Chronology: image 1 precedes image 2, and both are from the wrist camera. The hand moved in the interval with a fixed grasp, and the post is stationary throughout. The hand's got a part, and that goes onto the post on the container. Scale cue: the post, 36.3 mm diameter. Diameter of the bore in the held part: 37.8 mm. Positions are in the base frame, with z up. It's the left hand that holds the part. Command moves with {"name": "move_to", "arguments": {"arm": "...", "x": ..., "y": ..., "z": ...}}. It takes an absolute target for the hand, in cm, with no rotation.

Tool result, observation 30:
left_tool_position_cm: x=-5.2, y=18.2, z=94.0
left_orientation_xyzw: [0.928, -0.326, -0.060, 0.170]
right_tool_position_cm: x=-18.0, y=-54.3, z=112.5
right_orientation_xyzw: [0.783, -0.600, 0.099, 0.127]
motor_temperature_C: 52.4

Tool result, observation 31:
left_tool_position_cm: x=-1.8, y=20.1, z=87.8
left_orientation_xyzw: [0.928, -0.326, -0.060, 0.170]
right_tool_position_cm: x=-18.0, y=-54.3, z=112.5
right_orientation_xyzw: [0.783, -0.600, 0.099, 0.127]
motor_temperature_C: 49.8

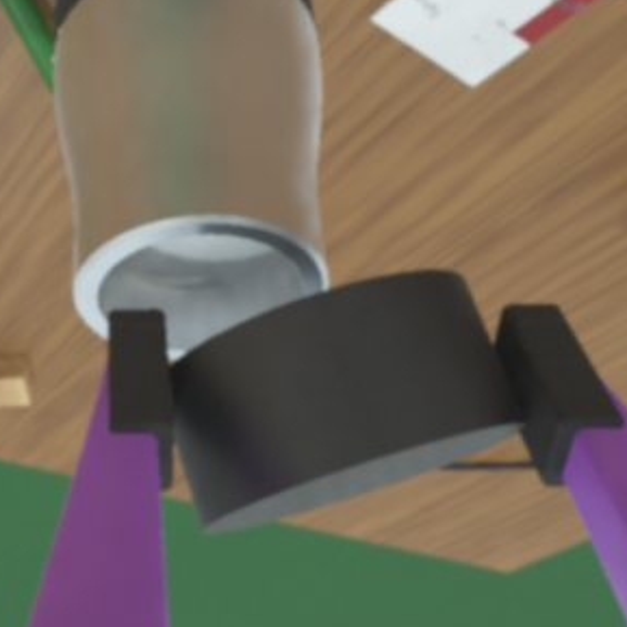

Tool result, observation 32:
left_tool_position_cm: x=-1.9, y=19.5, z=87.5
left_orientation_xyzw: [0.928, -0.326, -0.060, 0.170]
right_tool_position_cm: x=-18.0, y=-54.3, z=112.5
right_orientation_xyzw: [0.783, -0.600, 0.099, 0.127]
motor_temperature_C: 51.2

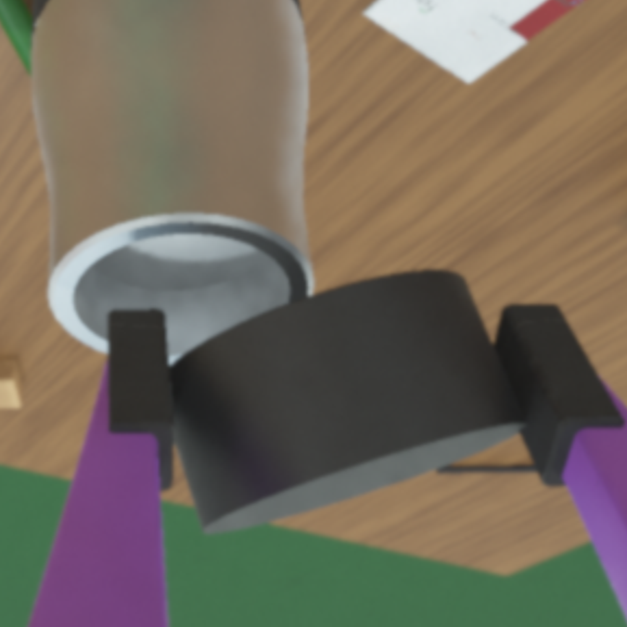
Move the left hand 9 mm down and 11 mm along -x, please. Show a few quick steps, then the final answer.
Now at x=-1.9, y=19.5, z=87.5
Move by x=-1.1, y=0.0, z=-0.9
x: -1.9 - 1.1 = -3.0
y: 19.5 + 0.0 = 19.5
z: 87.5 - 0.9 = 86.6
=> {"name": "move_to", "arguments": {"arm": "left", "x": -3.0, "y": 19.5, "z": 86.6}}
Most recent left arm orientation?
[0.928, -0.326, -0.060, 0.170]
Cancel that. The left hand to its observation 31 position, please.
{"name": "move_to", "arguments": {"arm": "left", "x": -1.8, "y": 20.1, "z": 87.8}}
